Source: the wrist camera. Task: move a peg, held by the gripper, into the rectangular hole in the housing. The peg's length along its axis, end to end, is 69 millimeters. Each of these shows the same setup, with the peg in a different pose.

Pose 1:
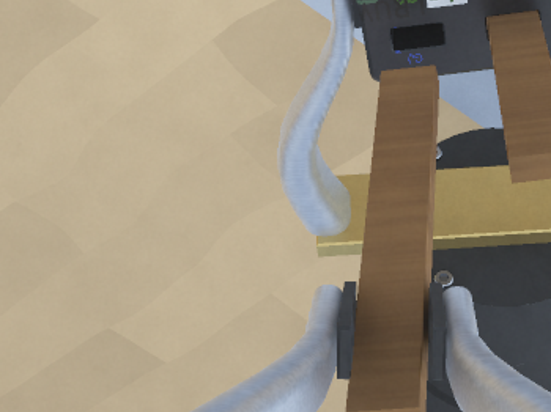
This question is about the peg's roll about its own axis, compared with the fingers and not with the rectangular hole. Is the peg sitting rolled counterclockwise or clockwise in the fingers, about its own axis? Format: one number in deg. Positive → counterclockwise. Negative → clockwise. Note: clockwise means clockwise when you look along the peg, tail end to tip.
12
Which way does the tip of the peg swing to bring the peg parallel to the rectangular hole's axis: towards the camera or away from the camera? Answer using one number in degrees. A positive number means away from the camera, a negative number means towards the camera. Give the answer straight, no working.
14
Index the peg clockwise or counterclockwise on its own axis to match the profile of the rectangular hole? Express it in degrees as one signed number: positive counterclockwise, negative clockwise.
-2
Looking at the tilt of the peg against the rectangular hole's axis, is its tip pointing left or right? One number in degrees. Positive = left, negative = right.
-3
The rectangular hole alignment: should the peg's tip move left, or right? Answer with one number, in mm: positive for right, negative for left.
1.5
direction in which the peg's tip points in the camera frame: [0.02, -0.67, 0.74]

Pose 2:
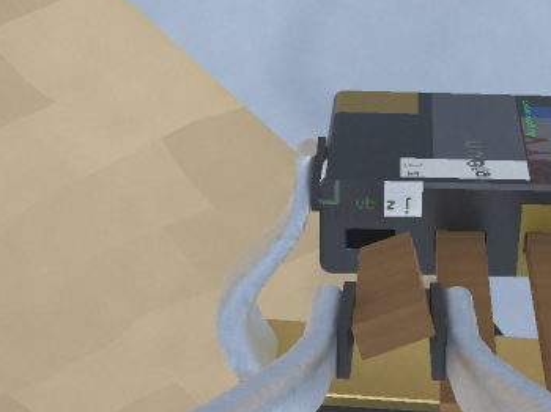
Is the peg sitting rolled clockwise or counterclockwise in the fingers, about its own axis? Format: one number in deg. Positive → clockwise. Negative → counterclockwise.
-20
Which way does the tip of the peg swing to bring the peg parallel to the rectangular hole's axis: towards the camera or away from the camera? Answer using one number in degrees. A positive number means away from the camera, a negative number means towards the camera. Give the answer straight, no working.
-26
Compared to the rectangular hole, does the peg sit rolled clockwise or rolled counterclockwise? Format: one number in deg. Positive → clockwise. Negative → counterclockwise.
-20
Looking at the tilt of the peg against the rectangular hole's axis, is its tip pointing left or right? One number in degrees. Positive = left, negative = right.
1
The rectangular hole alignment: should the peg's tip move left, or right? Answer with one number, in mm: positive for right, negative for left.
-3.8
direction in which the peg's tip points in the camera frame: [-0.06, 0.00, 1.00]

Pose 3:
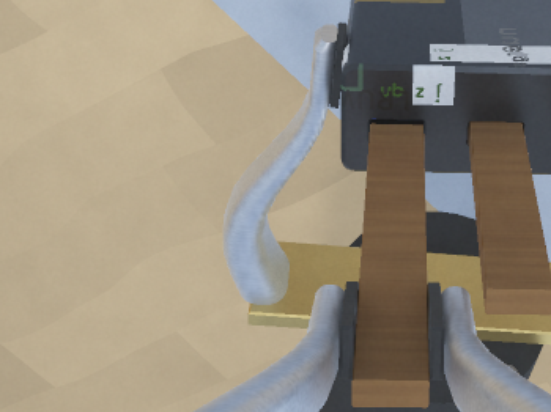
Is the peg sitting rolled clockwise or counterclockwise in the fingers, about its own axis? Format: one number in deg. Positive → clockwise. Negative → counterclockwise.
0
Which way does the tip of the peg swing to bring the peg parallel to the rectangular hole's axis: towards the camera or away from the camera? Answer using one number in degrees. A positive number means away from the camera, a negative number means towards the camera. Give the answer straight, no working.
0
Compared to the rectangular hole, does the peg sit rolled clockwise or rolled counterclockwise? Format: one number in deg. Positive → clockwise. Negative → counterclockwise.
0
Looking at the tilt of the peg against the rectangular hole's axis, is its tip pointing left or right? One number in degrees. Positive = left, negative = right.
0
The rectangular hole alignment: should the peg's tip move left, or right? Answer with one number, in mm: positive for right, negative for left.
0.0
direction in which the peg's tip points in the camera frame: [-0.03, -0.45, 0.89]

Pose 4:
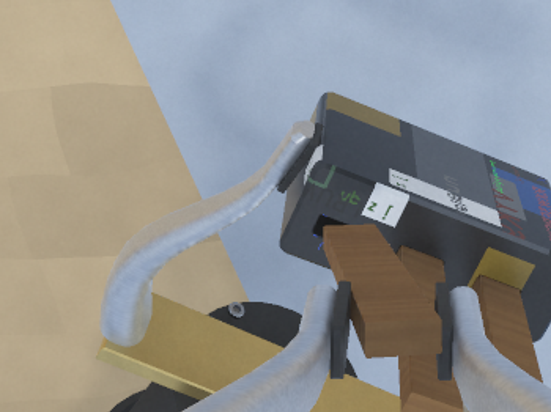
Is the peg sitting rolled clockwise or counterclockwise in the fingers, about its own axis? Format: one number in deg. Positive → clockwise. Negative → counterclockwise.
-2
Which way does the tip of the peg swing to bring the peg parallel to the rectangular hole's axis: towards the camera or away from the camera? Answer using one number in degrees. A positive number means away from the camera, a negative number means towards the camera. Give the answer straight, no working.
-18
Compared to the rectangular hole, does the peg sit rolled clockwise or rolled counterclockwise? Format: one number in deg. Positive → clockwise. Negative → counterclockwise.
-23
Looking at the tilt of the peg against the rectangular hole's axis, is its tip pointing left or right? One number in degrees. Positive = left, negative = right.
6
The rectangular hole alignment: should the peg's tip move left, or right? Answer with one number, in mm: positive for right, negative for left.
-2.3
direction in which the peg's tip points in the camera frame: [-0.19, -0.05, 0.98]

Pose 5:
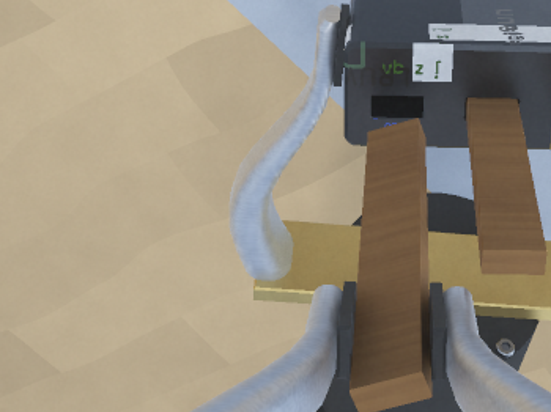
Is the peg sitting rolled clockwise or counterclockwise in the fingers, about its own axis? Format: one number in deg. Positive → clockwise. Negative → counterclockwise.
-19
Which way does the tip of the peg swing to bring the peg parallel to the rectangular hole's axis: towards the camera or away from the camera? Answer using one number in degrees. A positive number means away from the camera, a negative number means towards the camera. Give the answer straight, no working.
0
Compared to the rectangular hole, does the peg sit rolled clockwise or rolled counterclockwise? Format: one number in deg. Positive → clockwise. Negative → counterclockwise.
-19
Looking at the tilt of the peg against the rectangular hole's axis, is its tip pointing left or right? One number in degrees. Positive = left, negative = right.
0
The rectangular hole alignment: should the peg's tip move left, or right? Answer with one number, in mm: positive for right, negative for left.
0.0
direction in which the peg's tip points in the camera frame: [-0.03, -0.45, 0.89]

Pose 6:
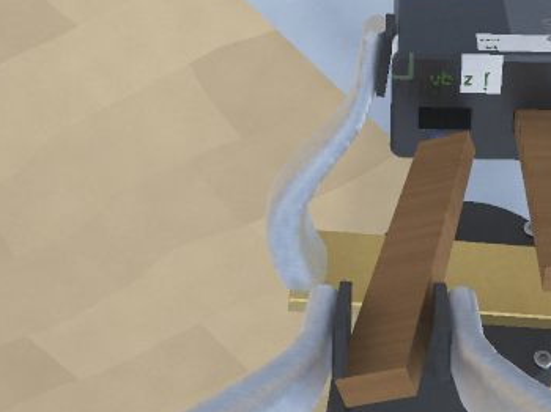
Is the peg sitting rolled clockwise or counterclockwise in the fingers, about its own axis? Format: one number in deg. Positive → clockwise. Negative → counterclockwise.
-20
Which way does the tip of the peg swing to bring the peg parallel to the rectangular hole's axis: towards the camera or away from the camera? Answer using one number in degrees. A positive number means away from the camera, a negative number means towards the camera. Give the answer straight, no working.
-3
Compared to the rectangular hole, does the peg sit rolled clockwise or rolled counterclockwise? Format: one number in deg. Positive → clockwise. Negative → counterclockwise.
-21
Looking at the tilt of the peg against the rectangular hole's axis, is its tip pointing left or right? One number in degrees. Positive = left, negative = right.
-9
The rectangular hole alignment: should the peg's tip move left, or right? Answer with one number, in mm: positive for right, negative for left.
-0.1
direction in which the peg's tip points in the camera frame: [0.14, -0.40, 0.90]

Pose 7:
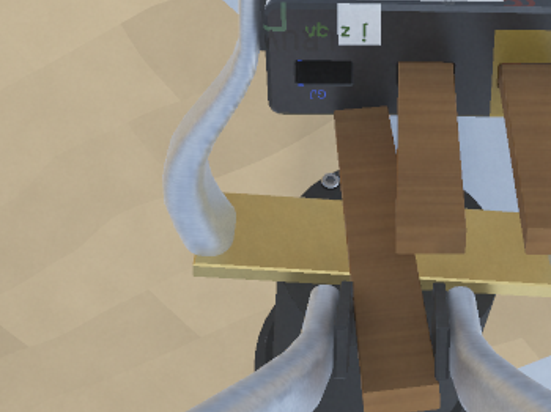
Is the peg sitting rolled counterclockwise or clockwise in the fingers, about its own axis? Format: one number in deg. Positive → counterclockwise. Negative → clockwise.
3
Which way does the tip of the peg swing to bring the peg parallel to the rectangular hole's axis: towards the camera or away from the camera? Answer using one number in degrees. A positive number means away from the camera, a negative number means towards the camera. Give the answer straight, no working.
2
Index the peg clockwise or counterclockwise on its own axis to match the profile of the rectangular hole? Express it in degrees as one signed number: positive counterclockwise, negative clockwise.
-3
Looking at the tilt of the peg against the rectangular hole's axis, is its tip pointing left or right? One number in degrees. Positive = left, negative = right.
7
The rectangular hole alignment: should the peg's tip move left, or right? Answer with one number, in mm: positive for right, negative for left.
-7.9
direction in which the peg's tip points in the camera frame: [-0.14, -0.51, 0.85]

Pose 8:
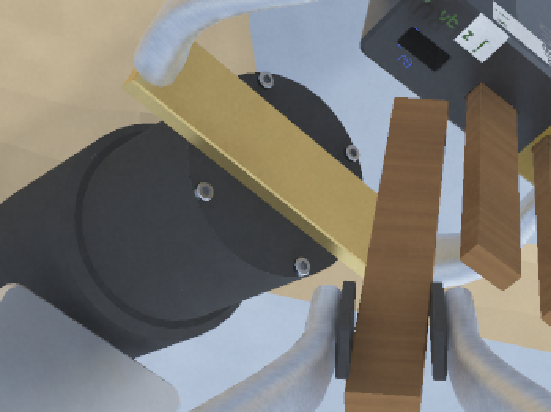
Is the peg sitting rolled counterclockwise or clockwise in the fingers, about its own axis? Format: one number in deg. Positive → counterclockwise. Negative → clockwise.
0
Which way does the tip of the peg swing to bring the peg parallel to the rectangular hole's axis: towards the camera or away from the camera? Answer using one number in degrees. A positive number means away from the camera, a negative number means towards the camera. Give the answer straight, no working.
2
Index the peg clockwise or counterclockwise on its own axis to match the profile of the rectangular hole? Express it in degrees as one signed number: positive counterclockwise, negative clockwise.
-40
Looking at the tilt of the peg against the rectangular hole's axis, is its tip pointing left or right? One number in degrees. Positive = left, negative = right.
-1
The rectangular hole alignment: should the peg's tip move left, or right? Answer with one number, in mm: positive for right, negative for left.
-0.8
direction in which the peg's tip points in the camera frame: [0.06, -0.55, 0.83]
